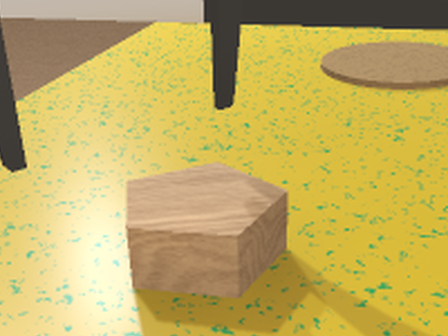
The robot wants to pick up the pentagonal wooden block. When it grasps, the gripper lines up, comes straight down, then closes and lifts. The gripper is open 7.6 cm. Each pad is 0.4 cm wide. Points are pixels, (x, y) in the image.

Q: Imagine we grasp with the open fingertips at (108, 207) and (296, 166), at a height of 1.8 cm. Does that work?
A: Yes.
